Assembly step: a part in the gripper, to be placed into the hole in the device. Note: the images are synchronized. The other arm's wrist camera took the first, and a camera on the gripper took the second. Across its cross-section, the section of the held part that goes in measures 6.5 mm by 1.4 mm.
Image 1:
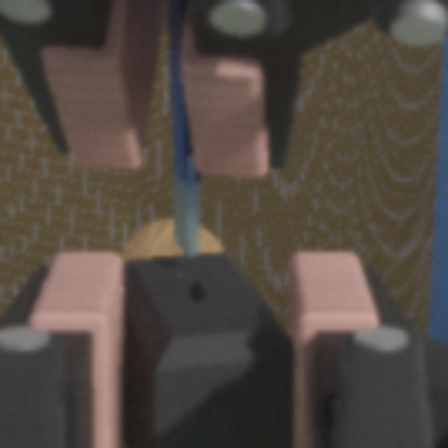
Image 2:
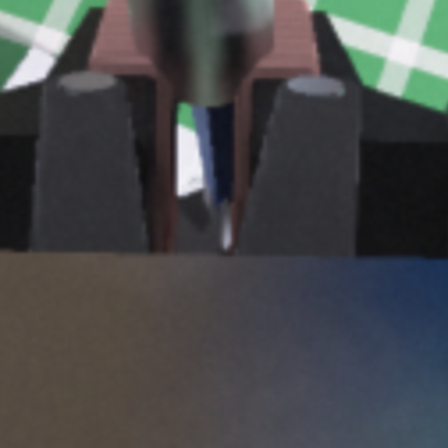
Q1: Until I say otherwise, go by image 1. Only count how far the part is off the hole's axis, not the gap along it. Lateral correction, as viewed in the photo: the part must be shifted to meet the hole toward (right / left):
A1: Right

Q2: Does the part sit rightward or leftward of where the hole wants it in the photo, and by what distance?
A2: Leftward, 0.9 mm

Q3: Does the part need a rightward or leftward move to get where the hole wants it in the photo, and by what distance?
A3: Rightward, 0.9 mm

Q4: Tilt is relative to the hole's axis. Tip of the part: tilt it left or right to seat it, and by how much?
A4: Left by 2°

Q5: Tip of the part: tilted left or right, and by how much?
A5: Right by 2°

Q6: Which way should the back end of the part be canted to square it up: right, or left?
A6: It should be canted right.

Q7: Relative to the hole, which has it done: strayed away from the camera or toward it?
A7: away

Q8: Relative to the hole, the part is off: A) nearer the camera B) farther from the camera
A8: B

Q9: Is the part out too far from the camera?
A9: Yes

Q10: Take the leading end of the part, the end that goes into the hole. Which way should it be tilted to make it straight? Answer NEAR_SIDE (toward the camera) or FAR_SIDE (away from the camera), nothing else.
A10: FAR_SIDE

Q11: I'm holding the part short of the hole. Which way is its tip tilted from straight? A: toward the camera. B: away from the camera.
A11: A

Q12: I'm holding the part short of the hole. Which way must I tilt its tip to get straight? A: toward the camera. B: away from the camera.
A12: B
